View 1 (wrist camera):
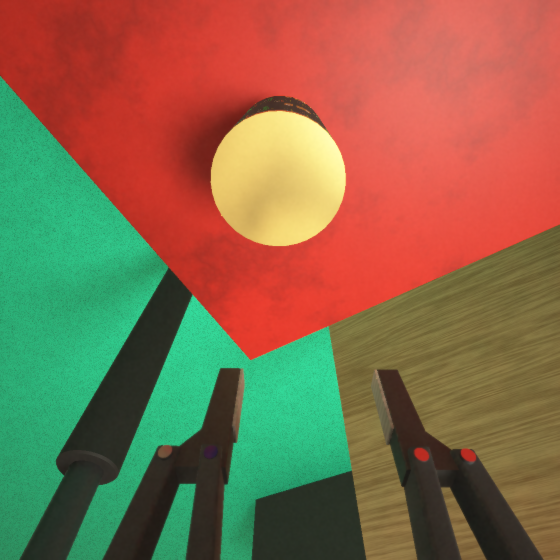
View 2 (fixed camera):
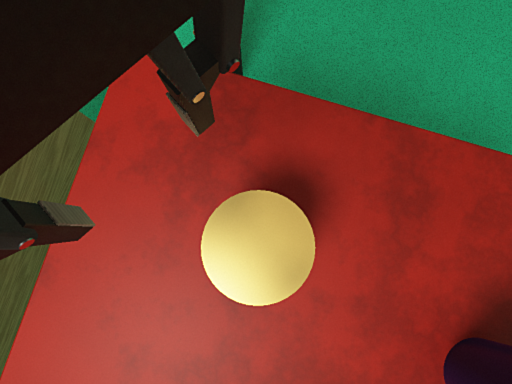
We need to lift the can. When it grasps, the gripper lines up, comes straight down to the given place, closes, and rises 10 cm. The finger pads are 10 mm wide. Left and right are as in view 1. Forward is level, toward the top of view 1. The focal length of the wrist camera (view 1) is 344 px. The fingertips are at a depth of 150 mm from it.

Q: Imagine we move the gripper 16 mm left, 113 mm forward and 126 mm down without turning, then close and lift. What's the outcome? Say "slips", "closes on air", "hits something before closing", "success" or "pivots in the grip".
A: closes on air

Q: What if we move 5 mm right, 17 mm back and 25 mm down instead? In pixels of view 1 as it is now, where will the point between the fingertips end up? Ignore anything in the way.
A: (314, 363)

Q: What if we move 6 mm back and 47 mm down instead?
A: (303, 321)

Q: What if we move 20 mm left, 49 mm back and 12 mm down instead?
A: (266, 422)

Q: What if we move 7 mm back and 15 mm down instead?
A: (305, 363)

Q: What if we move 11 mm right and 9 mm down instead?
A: (330, 361)

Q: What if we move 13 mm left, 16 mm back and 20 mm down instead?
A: (278, 368)

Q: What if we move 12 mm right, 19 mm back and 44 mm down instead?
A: (324, 341)
